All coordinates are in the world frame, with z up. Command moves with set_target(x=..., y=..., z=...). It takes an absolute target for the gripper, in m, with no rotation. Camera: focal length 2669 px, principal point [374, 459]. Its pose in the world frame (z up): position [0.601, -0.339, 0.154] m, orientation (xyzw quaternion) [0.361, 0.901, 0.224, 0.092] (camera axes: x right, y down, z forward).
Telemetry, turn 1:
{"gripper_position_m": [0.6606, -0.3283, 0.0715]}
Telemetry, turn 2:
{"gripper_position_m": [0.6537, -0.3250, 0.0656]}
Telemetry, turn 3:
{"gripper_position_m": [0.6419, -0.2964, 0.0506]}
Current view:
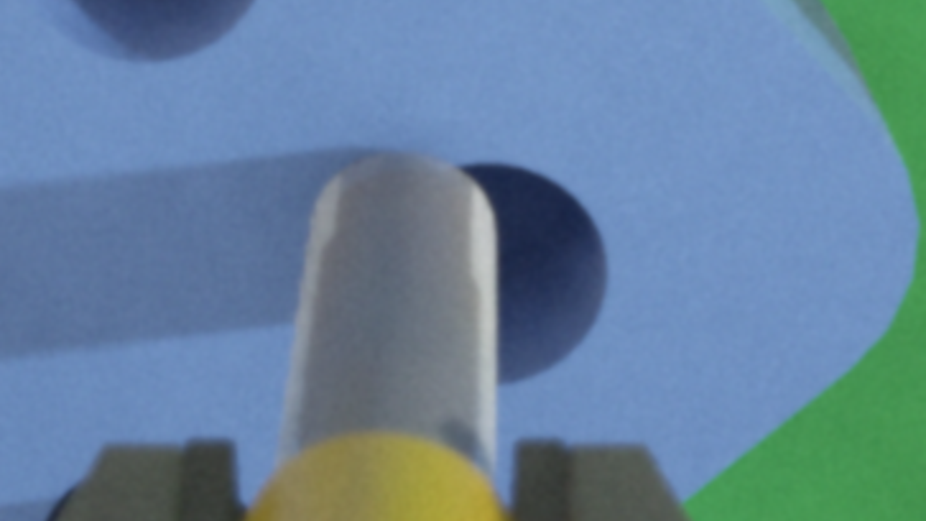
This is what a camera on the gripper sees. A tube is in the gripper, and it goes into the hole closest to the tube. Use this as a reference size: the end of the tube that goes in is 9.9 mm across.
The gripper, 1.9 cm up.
set_target(x=0.6419, y=-0.2964, z=0.0696)
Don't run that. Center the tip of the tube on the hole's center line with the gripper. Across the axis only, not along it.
set_target(x=0.6406, y=-0.2911, z=0.0506)
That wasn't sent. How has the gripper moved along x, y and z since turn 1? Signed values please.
[-0.0187, 0.0319, -0.0209]
